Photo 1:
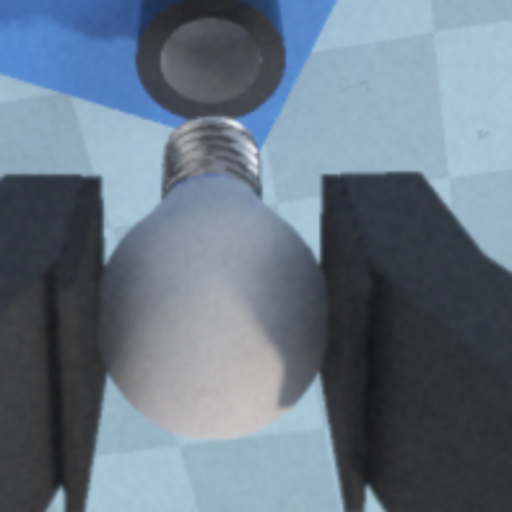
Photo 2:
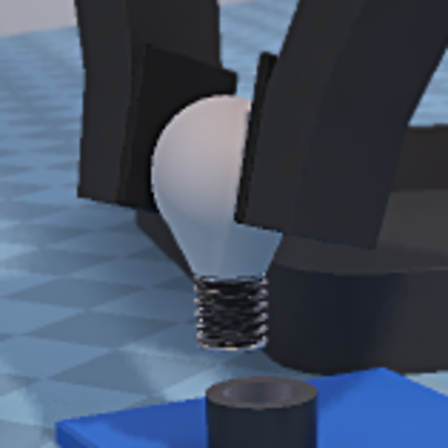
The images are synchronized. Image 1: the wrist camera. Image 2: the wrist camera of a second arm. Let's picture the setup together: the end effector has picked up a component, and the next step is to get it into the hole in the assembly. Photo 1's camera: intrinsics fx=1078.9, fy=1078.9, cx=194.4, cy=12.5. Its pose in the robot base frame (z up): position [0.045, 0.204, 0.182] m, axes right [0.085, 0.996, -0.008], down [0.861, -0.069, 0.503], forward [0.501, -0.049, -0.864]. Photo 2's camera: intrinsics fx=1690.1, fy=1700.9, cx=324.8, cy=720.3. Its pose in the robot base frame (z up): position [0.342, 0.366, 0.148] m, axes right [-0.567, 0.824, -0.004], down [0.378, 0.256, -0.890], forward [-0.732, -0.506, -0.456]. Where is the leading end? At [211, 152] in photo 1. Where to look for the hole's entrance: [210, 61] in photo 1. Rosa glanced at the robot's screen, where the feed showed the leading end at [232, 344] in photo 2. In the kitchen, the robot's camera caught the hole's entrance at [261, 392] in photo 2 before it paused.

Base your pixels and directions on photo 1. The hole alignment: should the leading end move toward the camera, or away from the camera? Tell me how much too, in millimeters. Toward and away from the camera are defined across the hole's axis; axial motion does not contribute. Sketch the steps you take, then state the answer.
Photo 1: leading end at [211, 152], hole at [210, 61]
Photo 2: leading end at [232, 344], hole at [261, 392]
Let g be the gap along the axis, d the offset away from photo 1's camera, and s the offset to the right in photo 1
s ≈ 0.0 mm
In photo 1 it looks 11.1 mm out along the axis: 0.54 g + 0.84 d = 11.1
In photo 2 it looks 7.6 mm out along the axis: 0.96 g - 0.21 d - 0.18 s = 7.6
Solving: g = 9.5 mm, d = 7.1 mm
Answer: toward, 7.1 mm
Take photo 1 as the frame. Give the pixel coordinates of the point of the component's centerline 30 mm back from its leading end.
[213, 341]
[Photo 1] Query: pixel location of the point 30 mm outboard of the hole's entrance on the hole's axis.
[212, 221]
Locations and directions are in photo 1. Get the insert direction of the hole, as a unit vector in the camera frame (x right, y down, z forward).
[0.01, -0.50, 0.86]
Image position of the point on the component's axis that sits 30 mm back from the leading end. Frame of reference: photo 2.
[226, 151]
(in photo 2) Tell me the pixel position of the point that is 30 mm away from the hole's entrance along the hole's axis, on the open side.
[257, 208]
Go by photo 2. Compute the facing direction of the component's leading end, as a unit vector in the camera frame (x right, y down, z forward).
[0.00, 0.89, 0.46]
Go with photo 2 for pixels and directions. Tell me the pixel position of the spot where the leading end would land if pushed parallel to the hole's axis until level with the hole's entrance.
[233, 401]
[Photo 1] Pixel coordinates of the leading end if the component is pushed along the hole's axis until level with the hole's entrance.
[211, 107]
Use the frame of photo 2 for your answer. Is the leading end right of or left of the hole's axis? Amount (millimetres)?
left, 4.6 mm
